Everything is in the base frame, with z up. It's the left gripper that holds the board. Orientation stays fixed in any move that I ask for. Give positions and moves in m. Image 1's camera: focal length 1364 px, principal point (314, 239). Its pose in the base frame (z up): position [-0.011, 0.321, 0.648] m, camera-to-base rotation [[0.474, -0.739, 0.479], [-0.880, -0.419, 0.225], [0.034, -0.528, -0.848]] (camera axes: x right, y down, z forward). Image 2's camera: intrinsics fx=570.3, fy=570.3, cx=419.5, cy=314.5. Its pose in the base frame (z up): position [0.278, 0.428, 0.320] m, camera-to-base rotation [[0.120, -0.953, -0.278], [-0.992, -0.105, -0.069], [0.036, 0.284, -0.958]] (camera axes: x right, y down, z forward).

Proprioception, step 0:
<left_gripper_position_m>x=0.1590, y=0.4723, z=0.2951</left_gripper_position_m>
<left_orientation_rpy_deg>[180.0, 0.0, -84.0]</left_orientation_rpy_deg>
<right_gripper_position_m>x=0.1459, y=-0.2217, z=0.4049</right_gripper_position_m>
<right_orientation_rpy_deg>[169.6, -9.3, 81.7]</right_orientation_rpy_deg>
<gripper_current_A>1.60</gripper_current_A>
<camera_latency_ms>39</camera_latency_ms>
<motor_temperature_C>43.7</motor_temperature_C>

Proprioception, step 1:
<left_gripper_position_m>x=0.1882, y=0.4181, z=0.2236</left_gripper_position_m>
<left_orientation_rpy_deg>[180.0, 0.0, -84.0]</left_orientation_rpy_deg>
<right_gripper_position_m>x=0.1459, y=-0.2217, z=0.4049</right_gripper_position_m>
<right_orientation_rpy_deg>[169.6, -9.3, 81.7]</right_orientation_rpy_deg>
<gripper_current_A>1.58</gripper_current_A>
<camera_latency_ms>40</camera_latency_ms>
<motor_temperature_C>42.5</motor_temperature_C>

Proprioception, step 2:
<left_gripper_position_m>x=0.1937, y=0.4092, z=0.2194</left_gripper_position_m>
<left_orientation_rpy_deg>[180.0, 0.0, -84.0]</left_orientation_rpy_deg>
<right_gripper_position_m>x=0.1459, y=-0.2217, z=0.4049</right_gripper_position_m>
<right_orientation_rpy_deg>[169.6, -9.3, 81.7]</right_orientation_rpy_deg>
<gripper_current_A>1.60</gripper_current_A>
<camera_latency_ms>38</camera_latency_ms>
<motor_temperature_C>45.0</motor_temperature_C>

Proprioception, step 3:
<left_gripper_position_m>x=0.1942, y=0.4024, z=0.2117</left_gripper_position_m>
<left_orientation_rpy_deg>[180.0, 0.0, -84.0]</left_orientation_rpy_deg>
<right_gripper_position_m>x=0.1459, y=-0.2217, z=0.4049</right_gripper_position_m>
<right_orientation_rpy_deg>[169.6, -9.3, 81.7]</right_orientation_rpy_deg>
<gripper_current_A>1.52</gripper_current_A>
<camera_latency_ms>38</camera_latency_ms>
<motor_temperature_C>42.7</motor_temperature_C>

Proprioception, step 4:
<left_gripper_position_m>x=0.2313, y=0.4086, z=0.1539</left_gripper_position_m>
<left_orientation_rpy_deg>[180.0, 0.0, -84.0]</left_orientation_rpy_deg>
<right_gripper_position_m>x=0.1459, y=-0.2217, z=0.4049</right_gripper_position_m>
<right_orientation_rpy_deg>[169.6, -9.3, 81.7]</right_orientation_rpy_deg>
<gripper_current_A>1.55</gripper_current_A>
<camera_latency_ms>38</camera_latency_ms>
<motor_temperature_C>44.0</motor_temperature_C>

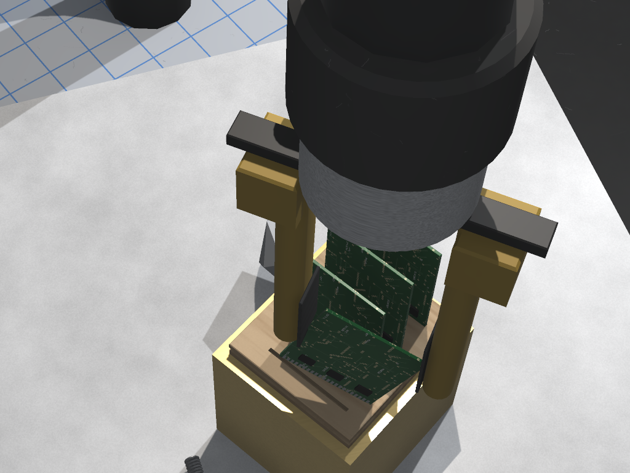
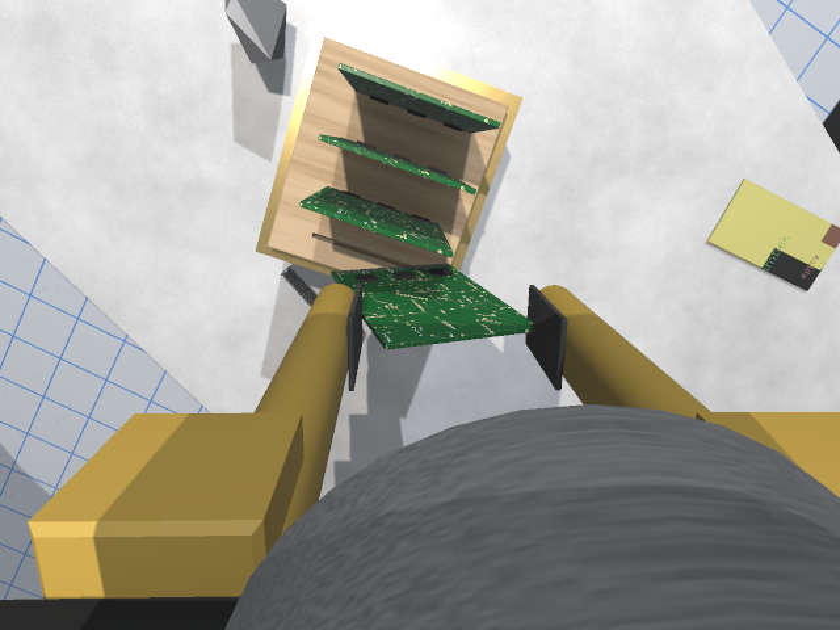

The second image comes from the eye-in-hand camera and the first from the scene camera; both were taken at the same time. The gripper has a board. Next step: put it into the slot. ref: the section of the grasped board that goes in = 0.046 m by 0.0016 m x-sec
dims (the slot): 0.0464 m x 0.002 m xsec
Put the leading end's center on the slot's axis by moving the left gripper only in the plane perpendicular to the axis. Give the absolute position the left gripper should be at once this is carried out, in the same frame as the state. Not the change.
x=0.2337, y=0.4181, z=0.1539
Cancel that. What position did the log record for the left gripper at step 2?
x=0.1937, y=0.4092, z=0.2194
